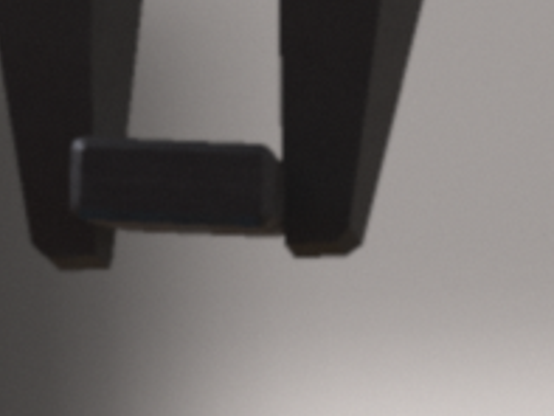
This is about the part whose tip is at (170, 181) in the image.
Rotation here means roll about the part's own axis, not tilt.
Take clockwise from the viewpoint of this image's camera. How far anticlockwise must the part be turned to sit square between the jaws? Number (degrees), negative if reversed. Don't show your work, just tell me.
5.3
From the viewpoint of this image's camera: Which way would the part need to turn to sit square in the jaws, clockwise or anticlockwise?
Anticlockwise
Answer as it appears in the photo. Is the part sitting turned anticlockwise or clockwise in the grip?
Clockwise
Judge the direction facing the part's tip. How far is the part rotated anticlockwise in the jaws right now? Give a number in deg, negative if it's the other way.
-5.3
